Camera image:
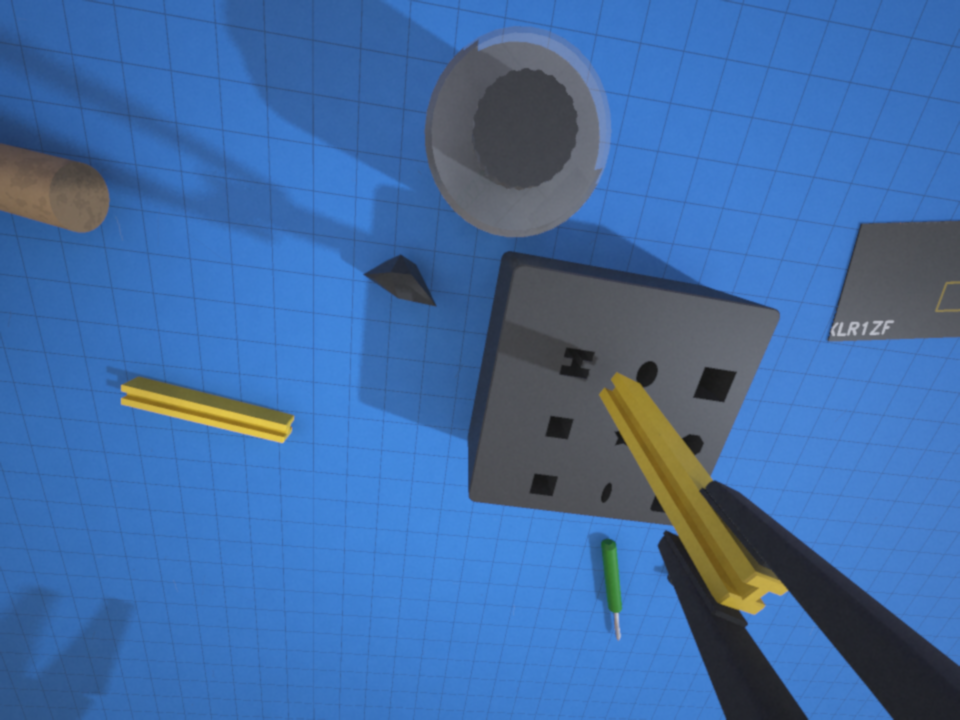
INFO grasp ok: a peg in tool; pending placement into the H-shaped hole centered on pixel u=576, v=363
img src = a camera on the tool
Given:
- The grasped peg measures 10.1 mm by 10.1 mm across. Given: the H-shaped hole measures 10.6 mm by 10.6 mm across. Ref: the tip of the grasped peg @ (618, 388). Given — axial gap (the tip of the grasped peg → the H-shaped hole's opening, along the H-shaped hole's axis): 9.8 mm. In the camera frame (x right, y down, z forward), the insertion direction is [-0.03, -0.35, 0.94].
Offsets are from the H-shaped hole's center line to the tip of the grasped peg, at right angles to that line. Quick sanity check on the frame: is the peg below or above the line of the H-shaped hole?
Below

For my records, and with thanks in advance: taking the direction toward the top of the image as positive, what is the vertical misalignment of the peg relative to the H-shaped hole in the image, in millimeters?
-5.6 mm

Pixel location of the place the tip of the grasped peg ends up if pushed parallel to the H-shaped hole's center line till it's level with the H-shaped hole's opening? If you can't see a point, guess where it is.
(609, 377)

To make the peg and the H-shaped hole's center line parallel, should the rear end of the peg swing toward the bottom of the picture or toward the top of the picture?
Up

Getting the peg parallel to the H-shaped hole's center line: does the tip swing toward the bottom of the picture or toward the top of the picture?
Down

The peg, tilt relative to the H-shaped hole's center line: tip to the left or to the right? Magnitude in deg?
Left, 1°

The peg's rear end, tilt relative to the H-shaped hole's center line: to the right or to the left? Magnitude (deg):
Right, 1°

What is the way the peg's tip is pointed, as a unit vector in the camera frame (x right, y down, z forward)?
[-0.05, -0.48, 0.88]

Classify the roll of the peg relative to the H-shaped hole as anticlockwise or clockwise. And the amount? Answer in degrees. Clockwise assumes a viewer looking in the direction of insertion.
Clockwise, 18°

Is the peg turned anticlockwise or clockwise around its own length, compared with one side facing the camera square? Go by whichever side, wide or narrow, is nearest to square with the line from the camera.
Anticlockwise

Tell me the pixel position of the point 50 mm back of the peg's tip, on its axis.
(693, 501)
